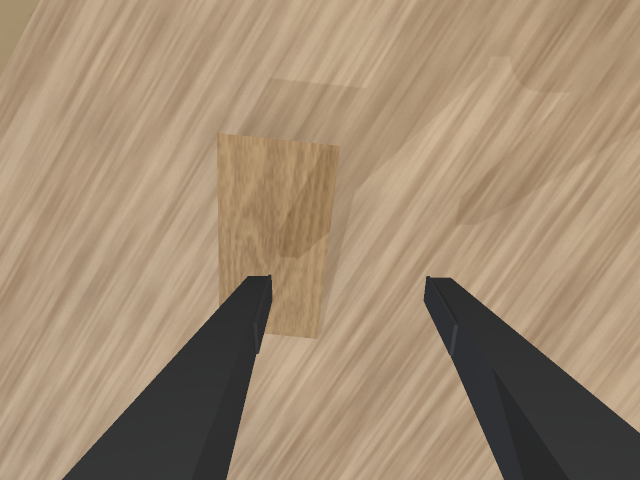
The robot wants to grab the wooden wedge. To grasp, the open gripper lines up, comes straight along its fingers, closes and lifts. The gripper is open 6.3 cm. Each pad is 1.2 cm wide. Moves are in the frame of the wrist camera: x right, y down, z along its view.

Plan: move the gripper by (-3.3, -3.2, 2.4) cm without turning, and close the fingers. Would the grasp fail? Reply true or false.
false

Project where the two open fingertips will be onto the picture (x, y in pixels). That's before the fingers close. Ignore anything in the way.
(210, 214) and (342, 214)

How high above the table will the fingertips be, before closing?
0.7 cm

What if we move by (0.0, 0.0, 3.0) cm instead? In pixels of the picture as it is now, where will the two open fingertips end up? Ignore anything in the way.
(280, 279) and (407, 280)

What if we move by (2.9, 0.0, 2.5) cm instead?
(339, 280) and (470, 281)
